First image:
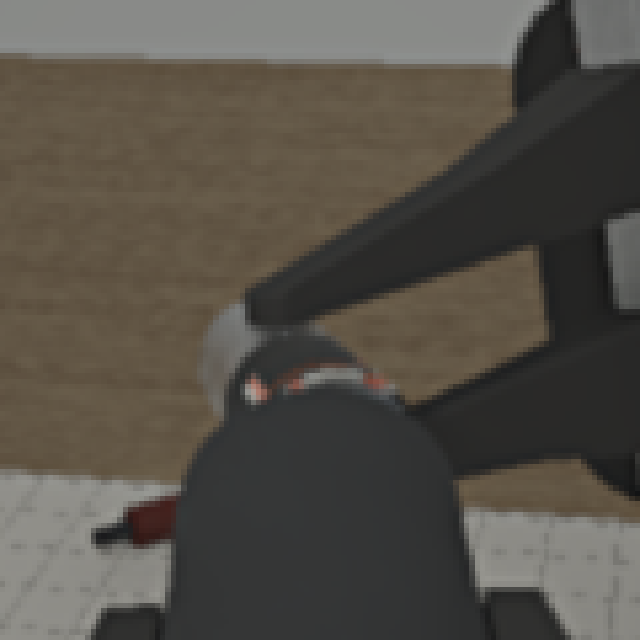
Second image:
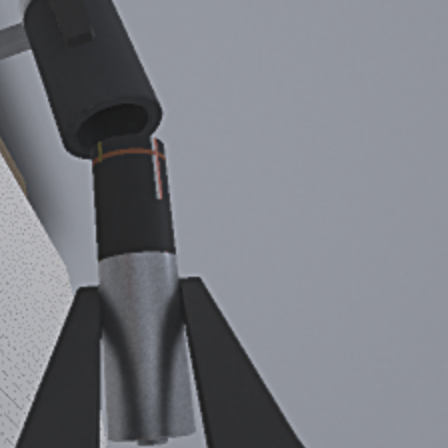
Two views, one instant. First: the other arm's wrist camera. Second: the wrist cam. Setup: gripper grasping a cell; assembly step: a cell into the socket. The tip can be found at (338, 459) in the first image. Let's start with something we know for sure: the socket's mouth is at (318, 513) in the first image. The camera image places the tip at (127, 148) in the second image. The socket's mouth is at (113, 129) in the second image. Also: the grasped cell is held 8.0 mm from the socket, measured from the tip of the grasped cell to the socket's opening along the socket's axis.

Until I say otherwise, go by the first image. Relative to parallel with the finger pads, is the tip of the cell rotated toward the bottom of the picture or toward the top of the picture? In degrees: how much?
0.0 deg

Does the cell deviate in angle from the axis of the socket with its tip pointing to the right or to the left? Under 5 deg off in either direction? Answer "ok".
Right

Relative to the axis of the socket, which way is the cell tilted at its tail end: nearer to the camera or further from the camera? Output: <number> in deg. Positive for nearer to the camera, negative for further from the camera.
-15.4

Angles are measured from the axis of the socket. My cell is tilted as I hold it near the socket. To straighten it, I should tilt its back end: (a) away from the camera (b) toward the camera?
b
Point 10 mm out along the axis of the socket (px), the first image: (316, 464)
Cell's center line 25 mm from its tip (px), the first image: (303, 414)
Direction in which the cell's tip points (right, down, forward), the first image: [0.16, 0.03, -0.99]
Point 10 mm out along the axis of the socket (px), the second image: (126, 160)
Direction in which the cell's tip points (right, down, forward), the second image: [-0.08, -0.91, 0.41]
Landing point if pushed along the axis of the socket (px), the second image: (117, 123)
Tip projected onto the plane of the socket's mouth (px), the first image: (341, 499)

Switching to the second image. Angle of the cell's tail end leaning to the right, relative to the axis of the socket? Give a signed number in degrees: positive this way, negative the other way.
-15.6
